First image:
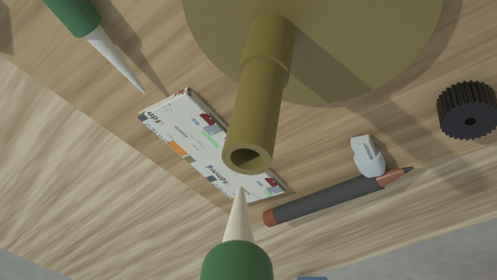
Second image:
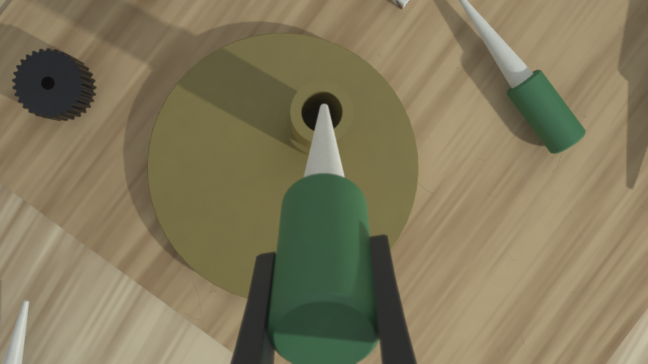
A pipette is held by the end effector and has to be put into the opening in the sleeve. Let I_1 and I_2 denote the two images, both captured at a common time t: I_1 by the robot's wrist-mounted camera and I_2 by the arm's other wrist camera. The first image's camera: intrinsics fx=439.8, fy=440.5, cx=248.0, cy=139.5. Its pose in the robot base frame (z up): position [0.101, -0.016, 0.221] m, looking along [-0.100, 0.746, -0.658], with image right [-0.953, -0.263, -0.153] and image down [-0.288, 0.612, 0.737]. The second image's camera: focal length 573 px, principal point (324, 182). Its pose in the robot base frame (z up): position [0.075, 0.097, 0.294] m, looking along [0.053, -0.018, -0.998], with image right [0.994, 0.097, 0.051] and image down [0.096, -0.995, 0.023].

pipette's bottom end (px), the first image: (240, 189)
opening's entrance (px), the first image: (246, 159)
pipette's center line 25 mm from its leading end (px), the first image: (239, 222)
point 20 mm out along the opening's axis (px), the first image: (237, 202)
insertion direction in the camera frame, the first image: [0.15, -0.74, 0.66]
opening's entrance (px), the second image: (321, 111)
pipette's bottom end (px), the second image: (324, 107)
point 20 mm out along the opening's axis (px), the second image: (325, 104)
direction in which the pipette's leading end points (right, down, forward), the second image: [0.00, -0.54, 0.84]
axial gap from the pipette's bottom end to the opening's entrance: 14.4 mm
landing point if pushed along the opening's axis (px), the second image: (321, 112)
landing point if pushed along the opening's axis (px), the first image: (246, 159)
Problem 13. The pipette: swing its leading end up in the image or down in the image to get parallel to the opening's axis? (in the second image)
down
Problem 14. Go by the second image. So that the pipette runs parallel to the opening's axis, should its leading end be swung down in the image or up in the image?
down
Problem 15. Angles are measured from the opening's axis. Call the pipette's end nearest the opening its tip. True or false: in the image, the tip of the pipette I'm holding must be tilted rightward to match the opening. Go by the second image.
False
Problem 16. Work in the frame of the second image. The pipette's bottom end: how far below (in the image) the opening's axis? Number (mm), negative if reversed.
0.2
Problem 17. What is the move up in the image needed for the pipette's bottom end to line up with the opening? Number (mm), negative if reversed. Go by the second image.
0.2
